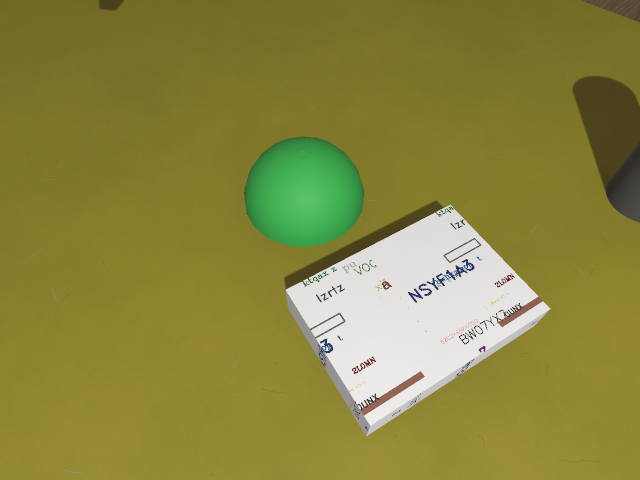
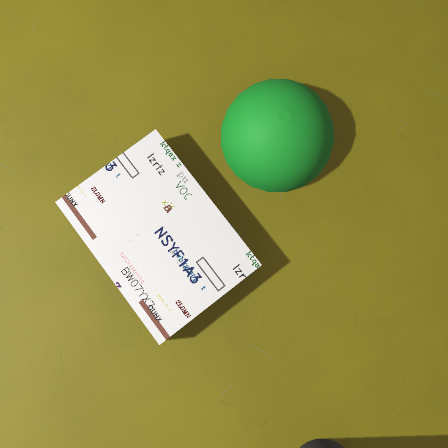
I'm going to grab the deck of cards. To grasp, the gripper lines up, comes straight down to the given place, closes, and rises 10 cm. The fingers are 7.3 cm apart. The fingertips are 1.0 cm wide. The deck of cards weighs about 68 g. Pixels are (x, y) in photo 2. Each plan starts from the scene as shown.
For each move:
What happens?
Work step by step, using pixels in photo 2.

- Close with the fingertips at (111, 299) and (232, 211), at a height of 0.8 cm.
Way in: clear.
The fingers overlap it by 0.9 cm from their tips.
Width at the pads: 5.9 cm
Once gripped, the pads press on it head-on.
Weight: about 68 g
Center of mass: (160, 235), 1.2 cm horizontally from the middle of where it's gripped
The pads can hold that.
Answer: It's held firmly, and lifts cleanly.

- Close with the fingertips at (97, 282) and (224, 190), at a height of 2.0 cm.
Way in: clear.
Between the pads: nothing. They close 0.3 cm short of it.
Answer: The fingers miss it, and close on air.

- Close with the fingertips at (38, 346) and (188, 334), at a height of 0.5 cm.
Way in: clear.
The fingers overlap it by 1.2 cm from their tips.
They only catch its edge, so the first finger pushes it aside.
Answer: A finger catches its edge, and pushes it aside.

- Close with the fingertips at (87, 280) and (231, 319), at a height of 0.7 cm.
Way in: clear.
The fingers overlap it by 1.0 cm from their tips.
They meet a corner or a slope.
That's too steep for friction to hold.
Answer: It slips out as the fingers close.

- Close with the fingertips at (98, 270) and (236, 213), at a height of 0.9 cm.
Way in: clear.
The fingers overlap it by 0.8 cm from their tips.
Width at the pads: 6.3 cm
Once gripped, the pads press on it about 15° from head-on.
Weight: about 68 g
Center of mass: (160, 235), 0.5 cm horizontally from the middle of where it's gripped
The pads can hold that.
Answer: It's held firmly, and lifts cleanly.

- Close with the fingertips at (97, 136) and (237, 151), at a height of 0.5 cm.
Way in: a finger hits the dome at (261, 131).
Answer: A finger hits the dome on the way in.

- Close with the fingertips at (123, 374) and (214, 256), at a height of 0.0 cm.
Way in: a finger hits the deck of cards at (220, 257).
Answer: A finger hits the deck of cards on the way in.

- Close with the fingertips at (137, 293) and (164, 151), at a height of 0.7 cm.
Way in: a finger hits the deck of cards at (126, 293).
Answer: A finger hits the deck of cards on the way in.
